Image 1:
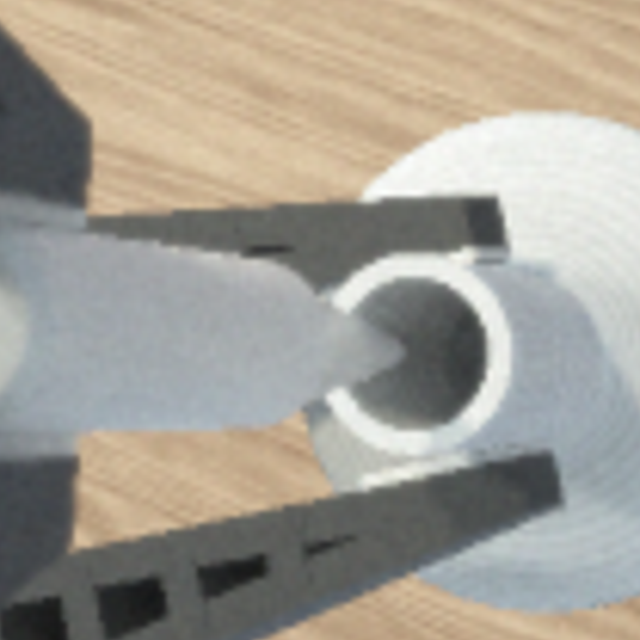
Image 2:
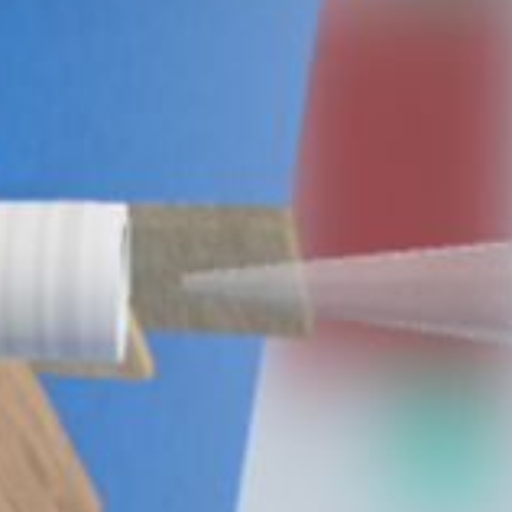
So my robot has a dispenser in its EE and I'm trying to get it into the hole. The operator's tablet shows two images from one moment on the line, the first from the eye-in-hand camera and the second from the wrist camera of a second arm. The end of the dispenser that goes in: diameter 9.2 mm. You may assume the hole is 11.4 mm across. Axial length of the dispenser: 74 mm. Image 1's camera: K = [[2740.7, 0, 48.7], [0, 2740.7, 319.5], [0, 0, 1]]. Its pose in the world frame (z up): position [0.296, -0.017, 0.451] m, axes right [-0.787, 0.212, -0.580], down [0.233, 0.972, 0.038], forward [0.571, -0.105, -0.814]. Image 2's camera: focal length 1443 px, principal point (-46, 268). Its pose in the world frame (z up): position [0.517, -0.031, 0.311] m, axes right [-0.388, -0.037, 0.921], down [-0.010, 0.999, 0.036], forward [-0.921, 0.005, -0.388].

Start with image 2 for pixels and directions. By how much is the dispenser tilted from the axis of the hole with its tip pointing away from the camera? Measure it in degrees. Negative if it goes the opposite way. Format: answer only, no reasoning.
0.0
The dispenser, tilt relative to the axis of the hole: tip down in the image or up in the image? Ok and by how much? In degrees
0.0 deg
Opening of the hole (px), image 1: (412, 354)
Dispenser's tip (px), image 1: (392, 352)
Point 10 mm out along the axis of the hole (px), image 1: (373, 351)
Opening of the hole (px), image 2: (123, 283)
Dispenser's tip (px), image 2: (181, 284)
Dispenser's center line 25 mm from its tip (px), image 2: (468, 291)
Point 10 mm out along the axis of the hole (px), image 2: (233, 285)
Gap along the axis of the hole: 5.3 mm
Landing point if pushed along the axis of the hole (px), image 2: (123, 283)
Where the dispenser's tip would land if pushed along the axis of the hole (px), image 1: (412, 354)
